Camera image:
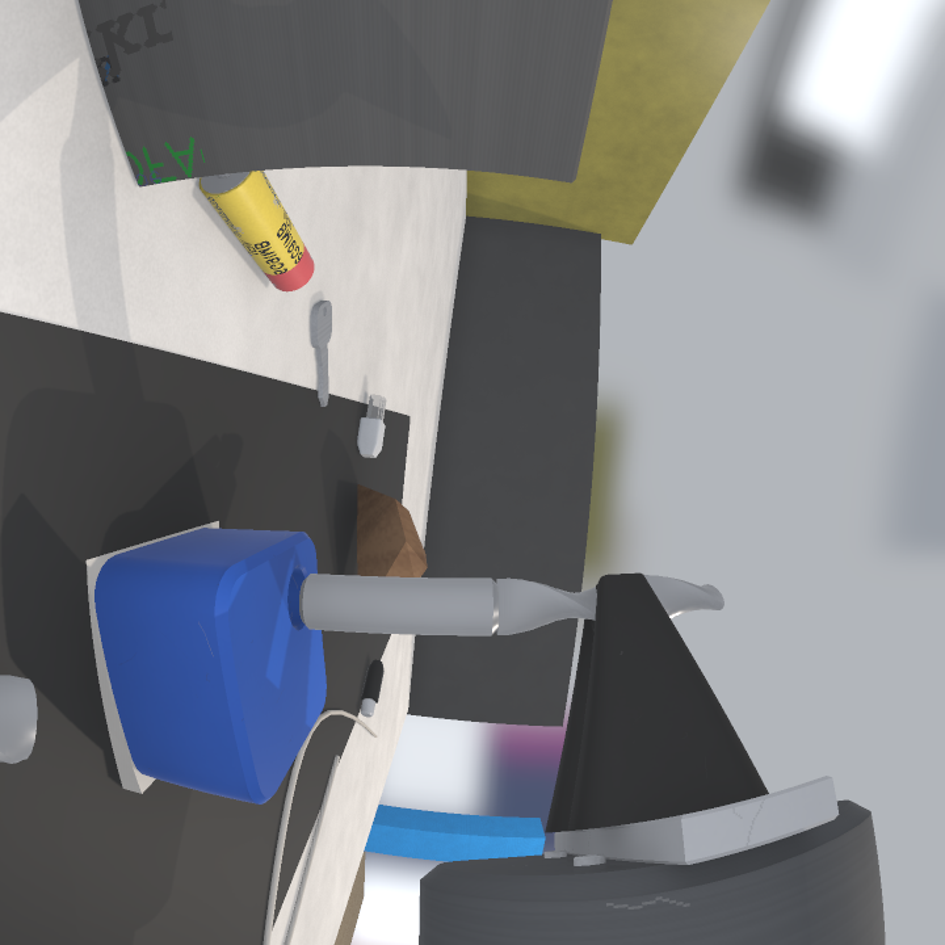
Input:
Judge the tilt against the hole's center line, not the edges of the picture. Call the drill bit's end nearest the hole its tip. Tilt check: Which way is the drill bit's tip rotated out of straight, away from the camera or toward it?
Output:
The tip is rotated 2° toward the camera.

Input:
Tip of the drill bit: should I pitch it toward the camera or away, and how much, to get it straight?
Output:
Away, 2°

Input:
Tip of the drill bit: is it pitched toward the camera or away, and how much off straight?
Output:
Toward, 2°

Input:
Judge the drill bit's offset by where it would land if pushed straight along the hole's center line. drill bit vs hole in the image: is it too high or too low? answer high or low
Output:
low

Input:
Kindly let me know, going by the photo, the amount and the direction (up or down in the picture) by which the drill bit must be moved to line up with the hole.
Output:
Up, 0.7 mm

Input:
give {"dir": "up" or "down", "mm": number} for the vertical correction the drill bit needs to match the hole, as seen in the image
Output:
{"dir": "up", "mm": 0.7}
